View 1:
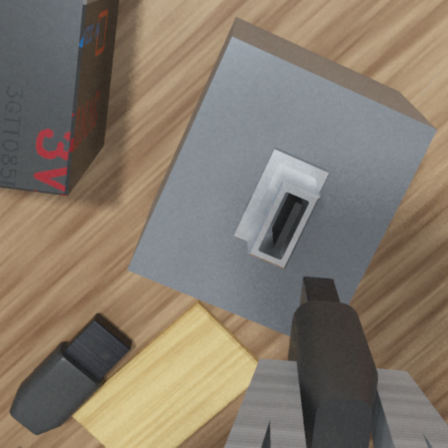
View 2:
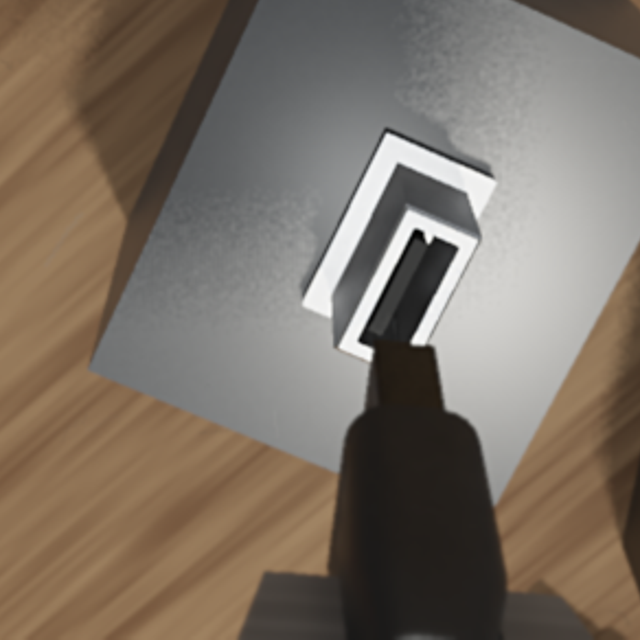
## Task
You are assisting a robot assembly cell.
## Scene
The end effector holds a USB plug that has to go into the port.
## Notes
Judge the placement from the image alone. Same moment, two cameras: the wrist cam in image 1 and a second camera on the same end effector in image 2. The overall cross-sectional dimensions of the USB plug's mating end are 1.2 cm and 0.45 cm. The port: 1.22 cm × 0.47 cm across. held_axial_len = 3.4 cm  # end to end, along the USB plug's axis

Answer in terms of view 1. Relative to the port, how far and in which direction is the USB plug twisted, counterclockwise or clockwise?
It's twisted 18° counterclockwise.

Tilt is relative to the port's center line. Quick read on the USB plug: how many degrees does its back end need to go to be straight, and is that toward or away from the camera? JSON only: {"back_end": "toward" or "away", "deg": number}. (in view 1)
{"back_end": "away", "deg": 2}

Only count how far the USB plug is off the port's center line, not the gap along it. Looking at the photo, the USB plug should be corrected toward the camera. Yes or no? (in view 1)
Yes

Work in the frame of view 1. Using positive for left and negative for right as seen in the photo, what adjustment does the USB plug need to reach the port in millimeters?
+3 mm
